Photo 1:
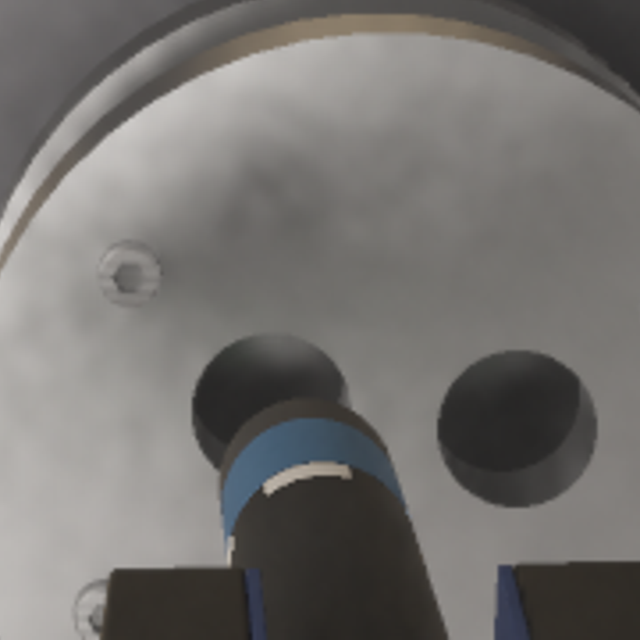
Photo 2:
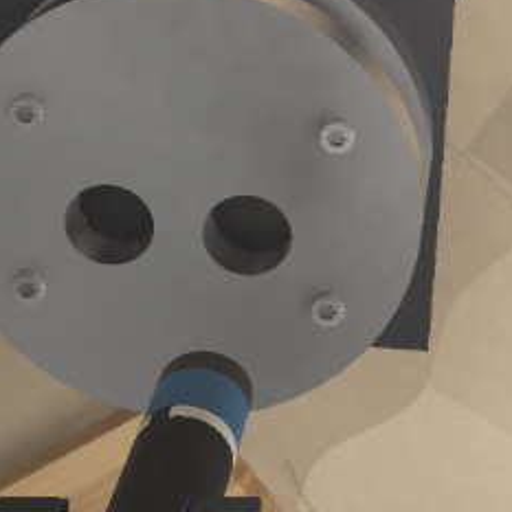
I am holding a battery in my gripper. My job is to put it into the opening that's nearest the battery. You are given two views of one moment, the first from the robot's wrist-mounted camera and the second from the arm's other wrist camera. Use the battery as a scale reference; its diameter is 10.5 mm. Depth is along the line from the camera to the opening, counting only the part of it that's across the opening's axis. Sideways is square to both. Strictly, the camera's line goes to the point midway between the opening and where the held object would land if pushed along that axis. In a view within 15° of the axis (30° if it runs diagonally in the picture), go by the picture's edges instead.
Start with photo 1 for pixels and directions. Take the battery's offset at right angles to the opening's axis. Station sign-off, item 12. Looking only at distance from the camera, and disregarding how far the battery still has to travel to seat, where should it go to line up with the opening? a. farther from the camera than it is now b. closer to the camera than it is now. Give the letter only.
a

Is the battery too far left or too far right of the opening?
right

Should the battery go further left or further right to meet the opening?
left

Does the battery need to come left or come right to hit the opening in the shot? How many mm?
Left, 1 mm
